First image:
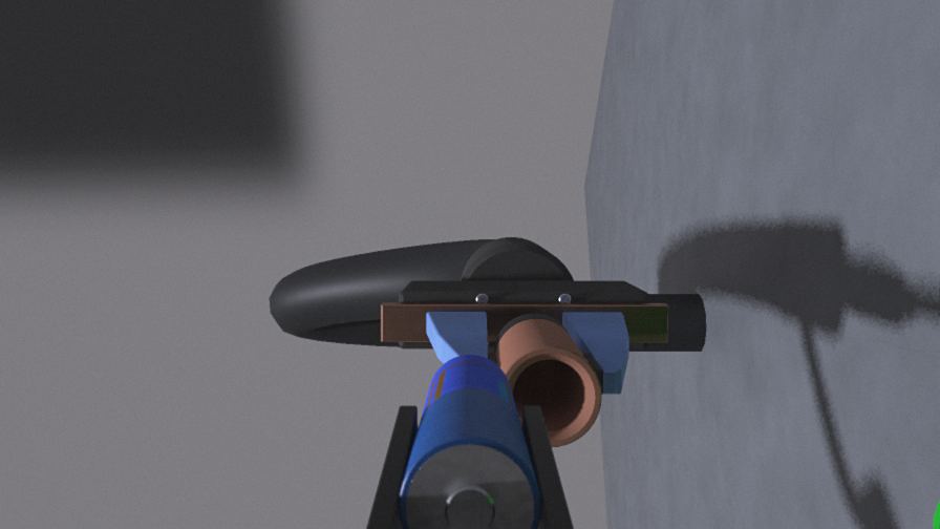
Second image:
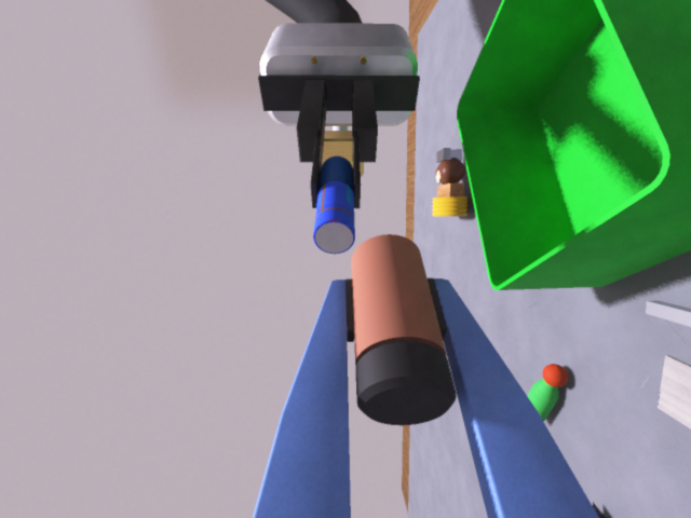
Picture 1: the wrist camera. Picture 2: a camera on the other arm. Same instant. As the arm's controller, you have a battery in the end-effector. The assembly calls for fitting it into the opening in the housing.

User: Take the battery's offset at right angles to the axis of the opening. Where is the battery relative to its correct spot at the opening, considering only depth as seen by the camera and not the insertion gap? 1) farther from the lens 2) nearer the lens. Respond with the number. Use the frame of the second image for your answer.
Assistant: 1
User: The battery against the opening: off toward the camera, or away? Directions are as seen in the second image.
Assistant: away
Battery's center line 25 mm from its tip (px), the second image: [335, 207]
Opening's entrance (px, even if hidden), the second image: [386, 260]
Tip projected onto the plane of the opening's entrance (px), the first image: [471, 372]
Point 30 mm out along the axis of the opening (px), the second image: [379, 214]
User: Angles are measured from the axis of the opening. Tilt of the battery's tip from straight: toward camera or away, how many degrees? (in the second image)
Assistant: Toward, 3°
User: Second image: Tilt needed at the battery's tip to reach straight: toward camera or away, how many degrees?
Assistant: Away, 3°
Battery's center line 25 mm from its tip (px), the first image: [469, 425]
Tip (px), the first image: [469, 395]
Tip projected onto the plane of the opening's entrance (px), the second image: [333, 273]
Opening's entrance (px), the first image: [550, 397]
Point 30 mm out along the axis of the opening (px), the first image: [564, 436]
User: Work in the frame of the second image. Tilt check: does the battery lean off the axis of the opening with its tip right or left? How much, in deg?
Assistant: Left, 1°
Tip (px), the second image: [334, 238]
